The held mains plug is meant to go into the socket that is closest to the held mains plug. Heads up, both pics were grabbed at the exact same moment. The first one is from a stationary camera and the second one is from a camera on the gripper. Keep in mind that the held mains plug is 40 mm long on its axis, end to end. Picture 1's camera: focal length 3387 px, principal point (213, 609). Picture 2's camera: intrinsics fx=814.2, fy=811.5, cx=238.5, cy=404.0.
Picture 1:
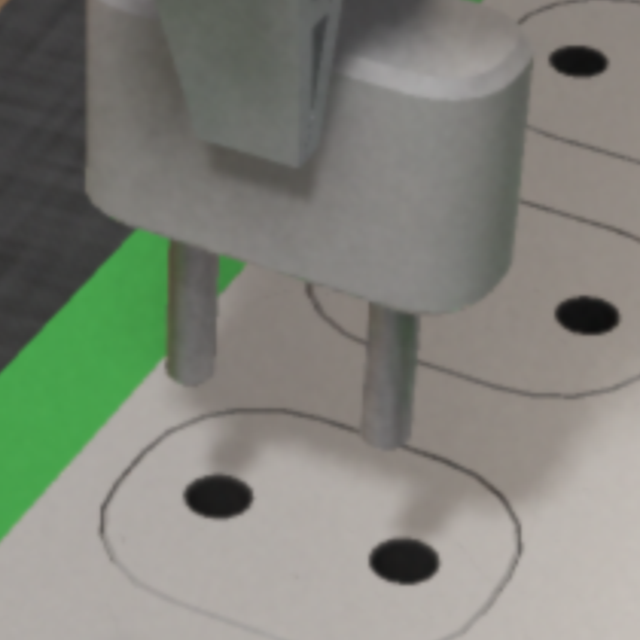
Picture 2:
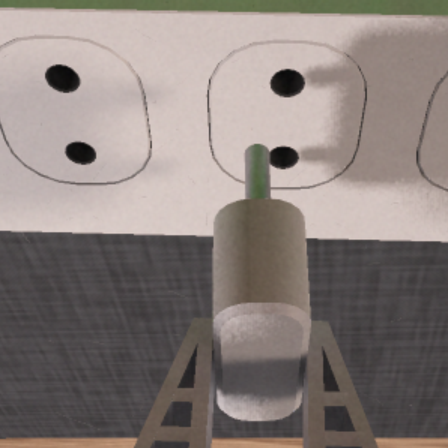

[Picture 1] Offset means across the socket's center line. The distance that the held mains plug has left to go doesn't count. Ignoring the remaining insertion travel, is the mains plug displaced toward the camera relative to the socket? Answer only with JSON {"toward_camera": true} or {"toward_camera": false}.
{"toward_camera": true}
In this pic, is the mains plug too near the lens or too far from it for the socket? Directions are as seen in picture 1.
Too near
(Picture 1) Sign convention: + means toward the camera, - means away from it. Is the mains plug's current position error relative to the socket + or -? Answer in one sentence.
The error is +.
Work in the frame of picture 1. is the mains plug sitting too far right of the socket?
no
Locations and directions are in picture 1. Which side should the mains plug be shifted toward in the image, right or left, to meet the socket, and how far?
Right, 2.6 mm
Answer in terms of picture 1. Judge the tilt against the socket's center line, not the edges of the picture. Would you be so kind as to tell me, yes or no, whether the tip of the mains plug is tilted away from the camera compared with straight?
No
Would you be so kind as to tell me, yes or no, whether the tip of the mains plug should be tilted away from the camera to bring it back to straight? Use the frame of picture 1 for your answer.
Yes
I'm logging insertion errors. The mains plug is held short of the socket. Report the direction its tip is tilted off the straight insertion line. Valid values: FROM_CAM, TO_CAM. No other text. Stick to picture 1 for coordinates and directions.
TO_CAM
